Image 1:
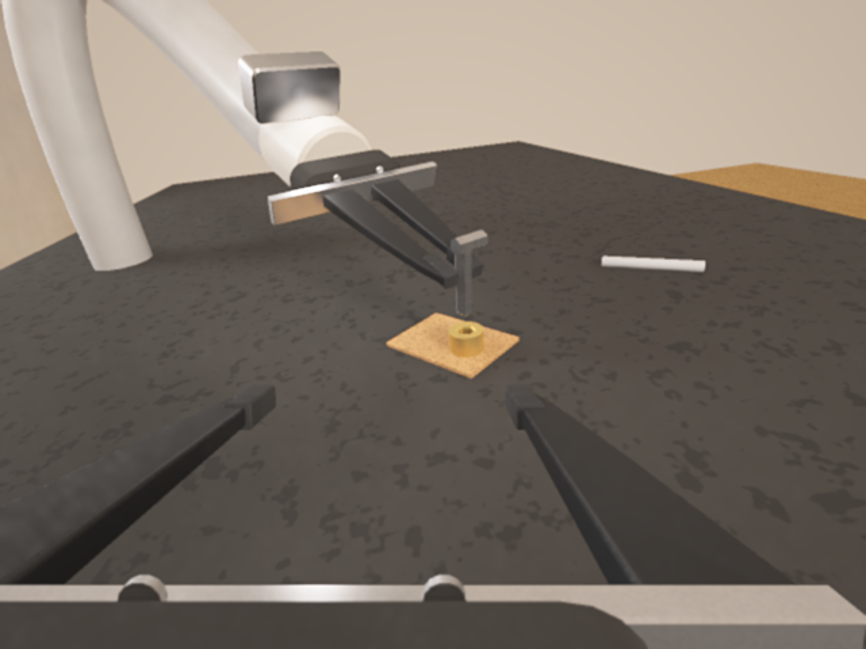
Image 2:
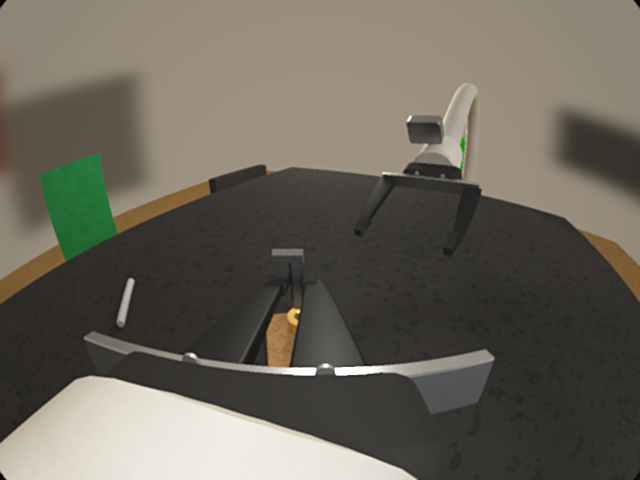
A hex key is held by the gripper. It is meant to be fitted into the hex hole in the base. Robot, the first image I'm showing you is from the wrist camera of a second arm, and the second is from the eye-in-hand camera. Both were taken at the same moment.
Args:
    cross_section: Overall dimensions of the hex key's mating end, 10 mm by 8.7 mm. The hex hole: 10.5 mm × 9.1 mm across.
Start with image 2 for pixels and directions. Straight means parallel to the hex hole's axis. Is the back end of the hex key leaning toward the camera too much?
No

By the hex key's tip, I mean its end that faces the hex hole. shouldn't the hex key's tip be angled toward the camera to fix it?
no

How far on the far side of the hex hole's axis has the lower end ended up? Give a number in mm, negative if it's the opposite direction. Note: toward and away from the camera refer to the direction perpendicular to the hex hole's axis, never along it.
-1.4
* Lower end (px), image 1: [464, 312]
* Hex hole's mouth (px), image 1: [465, 329]
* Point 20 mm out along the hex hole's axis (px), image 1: [463, 299]
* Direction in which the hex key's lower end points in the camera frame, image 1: [0.05, 0.87, 0.49]
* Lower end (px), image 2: [298, 306]
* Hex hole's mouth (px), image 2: [301, 315]
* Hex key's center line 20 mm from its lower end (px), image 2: [297, 284]
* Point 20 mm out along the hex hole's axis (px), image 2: [299, 296]
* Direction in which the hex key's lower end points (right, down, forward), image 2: [0.01, 0.92, 0.40]
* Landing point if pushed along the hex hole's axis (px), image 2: [299, 317]
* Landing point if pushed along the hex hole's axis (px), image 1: [465, 328]
